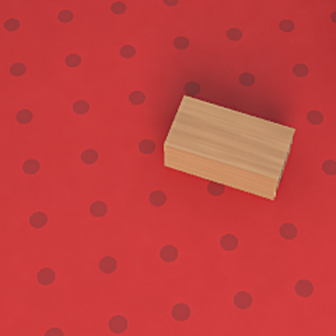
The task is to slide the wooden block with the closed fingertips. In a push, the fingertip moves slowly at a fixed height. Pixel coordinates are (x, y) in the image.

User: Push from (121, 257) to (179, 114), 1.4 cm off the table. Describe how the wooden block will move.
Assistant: It slides, and turns clockwise by about 45° (seen from above).

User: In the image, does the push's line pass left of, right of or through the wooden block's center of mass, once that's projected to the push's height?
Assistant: Left of it

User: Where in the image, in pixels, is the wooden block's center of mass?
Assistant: (228, 147)

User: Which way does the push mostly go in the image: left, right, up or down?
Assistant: up
